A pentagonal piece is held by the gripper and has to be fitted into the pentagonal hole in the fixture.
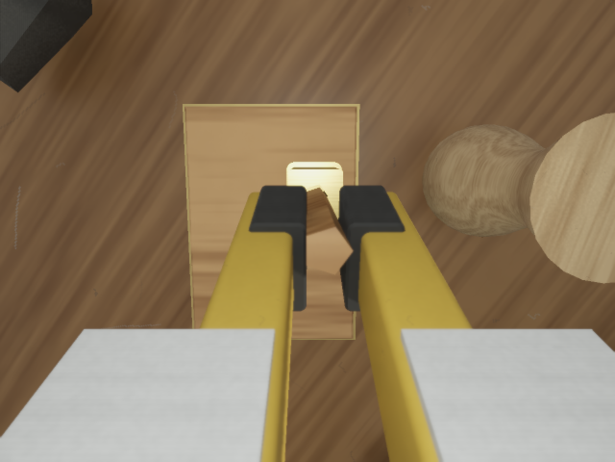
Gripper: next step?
It's lined up and straight, so slide it straight in.
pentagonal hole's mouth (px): [315, 196]
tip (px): [316, 197]
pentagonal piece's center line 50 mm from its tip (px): [320, 219]
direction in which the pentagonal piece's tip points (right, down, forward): [0.00, -0.17, 0.99]
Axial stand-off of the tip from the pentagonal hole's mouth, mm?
Unclear from nearly end-on: probably 3 to 20 mm. A look from the side would help.
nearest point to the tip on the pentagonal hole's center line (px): [316, 199]
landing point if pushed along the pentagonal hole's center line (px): [315, 195]
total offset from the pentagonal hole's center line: 0.3 mm
